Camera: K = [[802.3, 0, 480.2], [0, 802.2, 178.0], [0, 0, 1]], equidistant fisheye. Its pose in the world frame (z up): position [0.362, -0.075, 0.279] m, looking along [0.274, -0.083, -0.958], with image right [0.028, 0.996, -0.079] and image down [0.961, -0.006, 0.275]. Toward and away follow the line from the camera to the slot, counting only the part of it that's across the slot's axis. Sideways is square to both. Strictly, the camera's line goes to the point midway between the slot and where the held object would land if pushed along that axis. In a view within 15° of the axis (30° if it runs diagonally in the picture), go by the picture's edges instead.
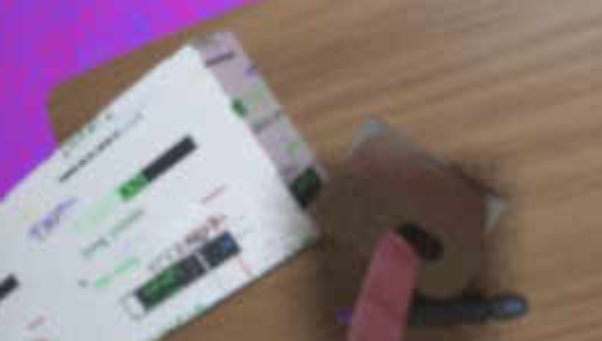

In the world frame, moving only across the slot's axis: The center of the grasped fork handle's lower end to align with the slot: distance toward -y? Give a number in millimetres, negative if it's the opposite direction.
-3.5
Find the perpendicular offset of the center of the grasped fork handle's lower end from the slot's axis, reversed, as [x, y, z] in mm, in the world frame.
[2.3, 3.5, 0.0]
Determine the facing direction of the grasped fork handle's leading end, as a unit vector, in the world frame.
[0.03, -0.08, -1.00]
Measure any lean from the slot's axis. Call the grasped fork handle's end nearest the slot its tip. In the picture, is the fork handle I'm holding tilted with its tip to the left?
Yes
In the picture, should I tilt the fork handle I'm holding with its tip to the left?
No
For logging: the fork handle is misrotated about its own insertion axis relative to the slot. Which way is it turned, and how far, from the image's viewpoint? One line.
clockwise 14 degrees
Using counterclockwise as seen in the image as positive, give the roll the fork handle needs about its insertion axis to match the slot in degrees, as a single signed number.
14
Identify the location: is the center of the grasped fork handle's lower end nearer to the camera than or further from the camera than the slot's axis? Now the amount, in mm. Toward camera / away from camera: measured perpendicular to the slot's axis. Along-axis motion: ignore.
Nearer, 0.5 mm
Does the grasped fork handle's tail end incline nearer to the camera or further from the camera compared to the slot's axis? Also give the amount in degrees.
Nearer, 3°
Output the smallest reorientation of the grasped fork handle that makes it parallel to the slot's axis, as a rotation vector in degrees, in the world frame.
[5, 2, 0]
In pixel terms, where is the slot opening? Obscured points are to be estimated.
(419, 242)
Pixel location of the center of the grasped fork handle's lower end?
(400, 244)
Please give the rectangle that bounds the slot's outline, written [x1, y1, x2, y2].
[394, 222, 444, 262]
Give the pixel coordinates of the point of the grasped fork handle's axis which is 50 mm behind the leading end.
(377, 326)
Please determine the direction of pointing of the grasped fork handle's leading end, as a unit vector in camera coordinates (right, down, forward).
[0.00, -0.25, 0.97]
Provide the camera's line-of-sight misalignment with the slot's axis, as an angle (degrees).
22°
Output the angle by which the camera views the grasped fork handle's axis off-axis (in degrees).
20°
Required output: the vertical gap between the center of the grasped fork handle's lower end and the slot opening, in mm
7.8 mm
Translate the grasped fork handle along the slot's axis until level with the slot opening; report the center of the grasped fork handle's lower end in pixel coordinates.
(405, 234)
